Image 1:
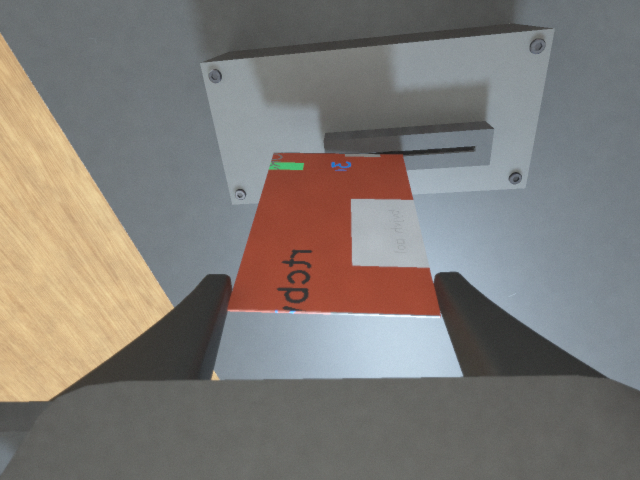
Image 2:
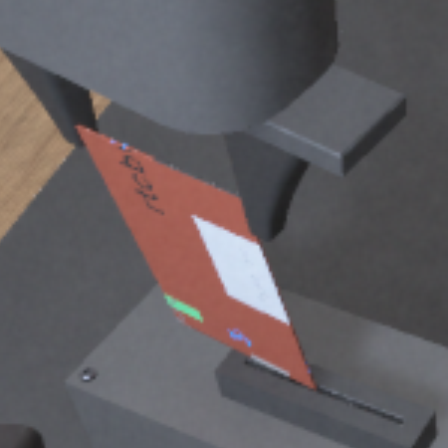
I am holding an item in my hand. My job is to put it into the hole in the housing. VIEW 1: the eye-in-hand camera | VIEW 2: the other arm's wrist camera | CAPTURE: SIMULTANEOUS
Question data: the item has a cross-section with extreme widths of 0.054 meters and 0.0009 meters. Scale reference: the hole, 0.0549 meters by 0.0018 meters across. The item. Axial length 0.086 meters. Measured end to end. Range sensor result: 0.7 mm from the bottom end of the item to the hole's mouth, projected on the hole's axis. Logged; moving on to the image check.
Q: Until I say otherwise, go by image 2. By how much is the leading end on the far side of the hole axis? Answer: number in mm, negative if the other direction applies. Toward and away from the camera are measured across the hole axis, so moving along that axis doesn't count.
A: 21
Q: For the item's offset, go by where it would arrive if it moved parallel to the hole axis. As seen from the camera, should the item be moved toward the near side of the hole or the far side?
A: near
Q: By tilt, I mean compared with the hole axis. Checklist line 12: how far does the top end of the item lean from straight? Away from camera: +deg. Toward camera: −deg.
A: -7°
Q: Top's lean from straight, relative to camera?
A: 7° toward the camera.
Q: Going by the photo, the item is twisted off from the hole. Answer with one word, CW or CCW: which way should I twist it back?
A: CCW
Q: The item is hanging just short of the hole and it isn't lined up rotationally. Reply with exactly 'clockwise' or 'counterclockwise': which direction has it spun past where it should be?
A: clockwise
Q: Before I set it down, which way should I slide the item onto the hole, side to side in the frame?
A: Right
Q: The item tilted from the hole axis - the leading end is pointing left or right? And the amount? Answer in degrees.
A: right, 6°
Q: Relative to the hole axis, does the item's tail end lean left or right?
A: left
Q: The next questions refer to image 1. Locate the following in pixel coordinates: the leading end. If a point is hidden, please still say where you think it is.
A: [337, 154]
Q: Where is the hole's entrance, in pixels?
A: [406, 153]
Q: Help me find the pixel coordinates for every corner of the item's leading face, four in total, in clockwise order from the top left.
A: [277, 152], [399, 153], [398, 155], [277, 154]
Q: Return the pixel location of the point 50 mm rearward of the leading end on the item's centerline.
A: [335, 226]
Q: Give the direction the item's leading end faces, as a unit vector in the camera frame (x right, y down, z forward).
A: [0.05, -0.64, 0.77]
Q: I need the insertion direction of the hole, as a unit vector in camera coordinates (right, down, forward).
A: [0.07, -0.51, 0.86]
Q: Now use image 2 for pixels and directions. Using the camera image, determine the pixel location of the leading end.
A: [245, 354]
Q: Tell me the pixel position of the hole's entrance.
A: [322, 390]
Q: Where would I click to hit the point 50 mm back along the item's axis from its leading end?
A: [199, 252]
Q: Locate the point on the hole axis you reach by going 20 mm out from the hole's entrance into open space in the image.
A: [313, 345]
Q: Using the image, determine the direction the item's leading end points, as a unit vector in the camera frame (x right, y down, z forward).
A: [0.10, 0.57, 0.82]
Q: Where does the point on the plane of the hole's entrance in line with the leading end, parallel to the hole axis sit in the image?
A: [246, 355]
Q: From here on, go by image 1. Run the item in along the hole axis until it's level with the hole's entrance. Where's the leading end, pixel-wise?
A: [337, 153]
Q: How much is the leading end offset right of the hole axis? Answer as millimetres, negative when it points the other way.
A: -28
